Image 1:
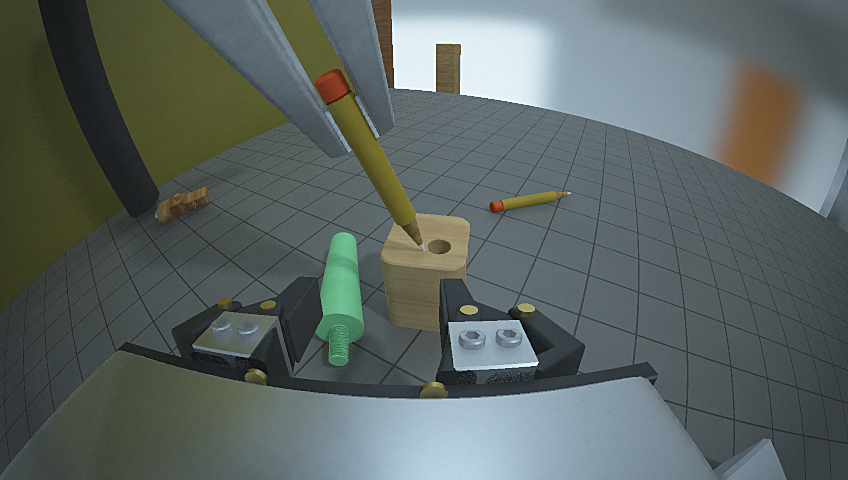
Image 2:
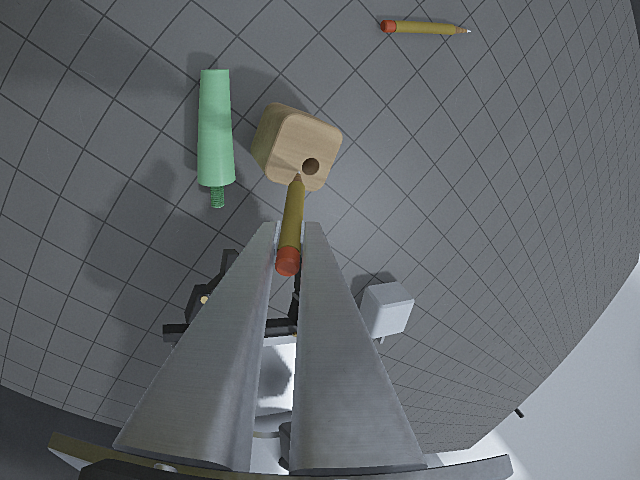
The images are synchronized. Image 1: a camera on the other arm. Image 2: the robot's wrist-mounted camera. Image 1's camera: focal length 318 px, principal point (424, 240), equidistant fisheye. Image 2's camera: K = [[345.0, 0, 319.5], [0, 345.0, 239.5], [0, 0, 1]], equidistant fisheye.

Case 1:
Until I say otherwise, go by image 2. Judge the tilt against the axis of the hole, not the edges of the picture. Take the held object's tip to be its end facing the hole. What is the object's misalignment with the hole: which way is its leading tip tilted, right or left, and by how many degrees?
Right, 21 degrees
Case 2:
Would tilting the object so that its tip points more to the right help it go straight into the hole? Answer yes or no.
no
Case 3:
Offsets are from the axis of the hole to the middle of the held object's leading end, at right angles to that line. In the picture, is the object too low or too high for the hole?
It's too low in the picture.
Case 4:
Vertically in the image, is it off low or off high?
Low
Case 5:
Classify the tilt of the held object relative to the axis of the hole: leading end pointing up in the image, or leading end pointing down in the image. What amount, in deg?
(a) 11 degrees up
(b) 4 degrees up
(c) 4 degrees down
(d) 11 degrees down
b
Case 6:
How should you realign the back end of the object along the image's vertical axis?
Tilt it up
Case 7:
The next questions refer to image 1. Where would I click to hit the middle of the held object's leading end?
(424, 250)
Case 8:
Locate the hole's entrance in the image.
(439, 246)
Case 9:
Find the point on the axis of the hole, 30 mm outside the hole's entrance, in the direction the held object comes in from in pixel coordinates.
(439, 192)
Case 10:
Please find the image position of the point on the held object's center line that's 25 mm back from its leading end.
(403, 214)
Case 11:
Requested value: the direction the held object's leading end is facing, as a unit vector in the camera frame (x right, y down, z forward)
[0.35, 0.64, 0.68]
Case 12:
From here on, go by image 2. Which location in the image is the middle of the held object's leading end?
(298, 171)
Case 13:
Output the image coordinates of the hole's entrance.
(310, 166)
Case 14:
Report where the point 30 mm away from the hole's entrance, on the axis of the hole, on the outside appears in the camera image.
(329, 183)
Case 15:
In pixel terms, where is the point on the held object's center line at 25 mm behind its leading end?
(296, 190)
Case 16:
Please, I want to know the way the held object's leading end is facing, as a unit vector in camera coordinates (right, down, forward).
[0.00, -0.59, 0.81]
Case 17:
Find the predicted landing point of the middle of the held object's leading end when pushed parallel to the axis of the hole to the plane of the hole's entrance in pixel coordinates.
(298, 171)
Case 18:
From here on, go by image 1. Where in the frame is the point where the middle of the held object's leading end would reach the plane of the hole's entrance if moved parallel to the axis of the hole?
(424, 251)
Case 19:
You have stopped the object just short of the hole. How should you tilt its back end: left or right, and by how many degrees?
Right, 19°
